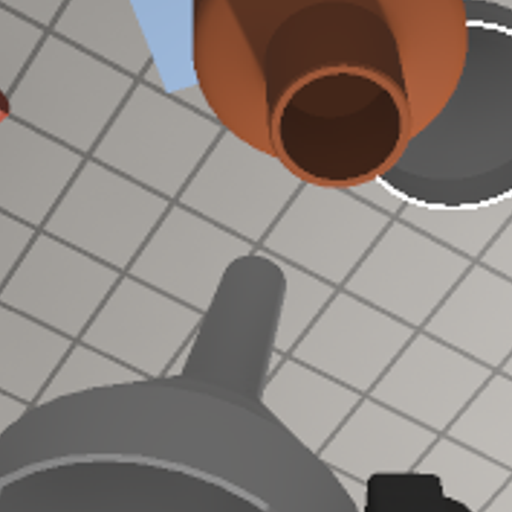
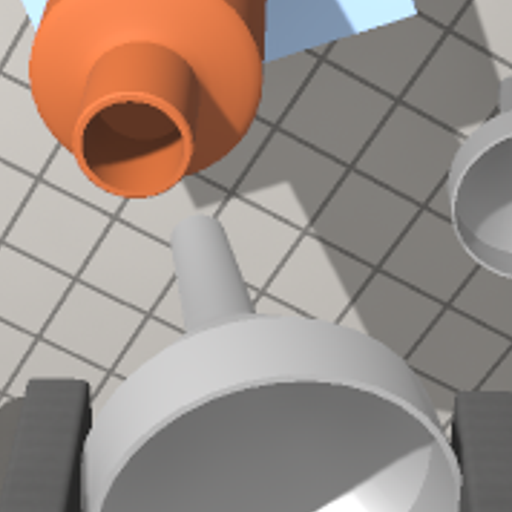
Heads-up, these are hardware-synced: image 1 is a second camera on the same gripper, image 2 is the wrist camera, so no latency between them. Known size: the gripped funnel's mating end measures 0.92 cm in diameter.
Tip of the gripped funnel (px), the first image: [254, 282]
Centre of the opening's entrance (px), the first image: [340, 127]
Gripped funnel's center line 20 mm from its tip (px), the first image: [221, 384]
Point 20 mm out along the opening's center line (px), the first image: [350, 209]
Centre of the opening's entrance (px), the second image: [132, 147]
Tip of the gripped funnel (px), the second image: [198, 238]
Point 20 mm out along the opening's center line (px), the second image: [120, 215]
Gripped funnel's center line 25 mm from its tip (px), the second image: [227, 347]
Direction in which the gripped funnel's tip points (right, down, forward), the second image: [-0.17, -0.50, 0.85]
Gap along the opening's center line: 0.0311 m
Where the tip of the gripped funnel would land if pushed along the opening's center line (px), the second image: [209, 129]
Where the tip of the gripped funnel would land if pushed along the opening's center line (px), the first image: [248, 148]
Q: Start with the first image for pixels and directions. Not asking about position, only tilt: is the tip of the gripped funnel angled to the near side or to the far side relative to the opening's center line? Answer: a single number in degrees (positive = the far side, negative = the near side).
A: 2
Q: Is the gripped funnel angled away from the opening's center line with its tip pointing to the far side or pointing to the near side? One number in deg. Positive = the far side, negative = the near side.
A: 2
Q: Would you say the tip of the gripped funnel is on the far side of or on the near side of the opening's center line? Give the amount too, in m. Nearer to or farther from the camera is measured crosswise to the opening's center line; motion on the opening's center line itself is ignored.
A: 0.0018 m to the far side
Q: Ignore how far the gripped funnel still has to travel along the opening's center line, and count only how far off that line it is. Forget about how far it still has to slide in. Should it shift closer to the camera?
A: Yes
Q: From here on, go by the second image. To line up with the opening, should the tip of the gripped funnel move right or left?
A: Left
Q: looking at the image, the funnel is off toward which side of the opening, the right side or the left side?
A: the right side
